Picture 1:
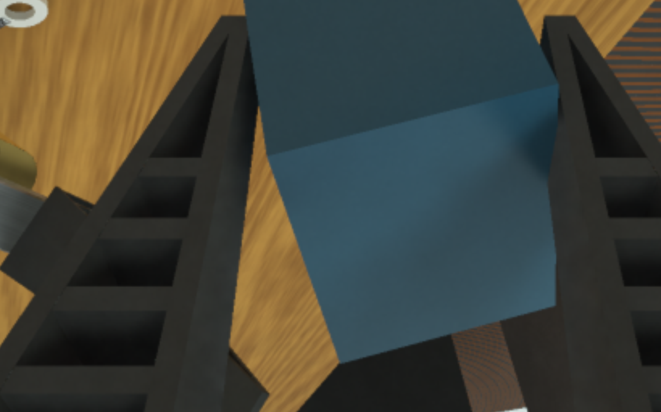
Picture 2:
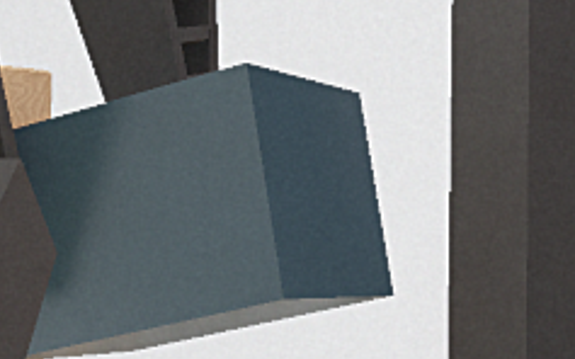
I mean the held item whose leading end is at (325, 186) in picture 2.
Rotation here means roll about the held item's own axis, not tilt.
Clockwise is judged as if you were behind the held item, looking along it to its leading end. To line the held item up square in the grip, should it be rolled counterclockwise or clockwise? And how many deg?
clockwise, 13°
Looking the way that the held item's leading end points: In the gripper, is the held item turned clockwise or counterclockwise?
counterclockwise
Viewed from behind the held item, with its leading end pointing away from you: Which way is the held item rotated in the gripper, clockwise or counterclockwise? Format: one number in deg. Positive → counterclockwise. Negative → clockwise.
+13
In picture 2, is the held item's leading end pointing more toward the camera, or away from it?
toward
